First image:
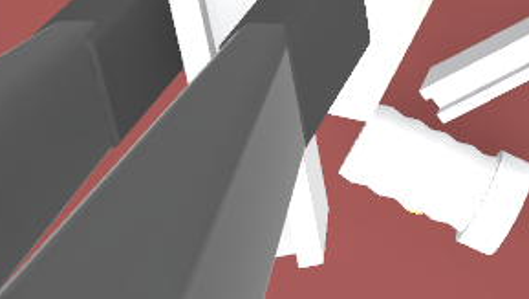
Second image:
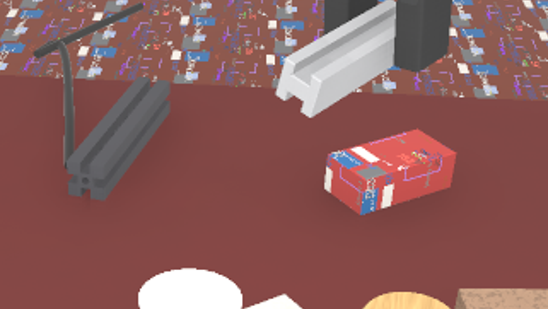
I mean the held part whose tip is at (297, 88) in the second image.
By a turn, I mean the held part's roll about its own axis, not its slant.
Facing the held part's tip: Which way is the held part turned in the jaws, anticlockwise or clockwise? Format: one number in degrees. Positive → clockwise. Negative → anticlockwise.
+17.6
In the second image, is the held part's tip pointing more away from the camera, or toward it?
toward
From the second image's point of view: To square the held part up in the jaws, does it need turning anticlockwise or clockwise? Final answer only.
anticlockwise
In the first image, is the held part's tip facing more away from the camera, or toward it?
away
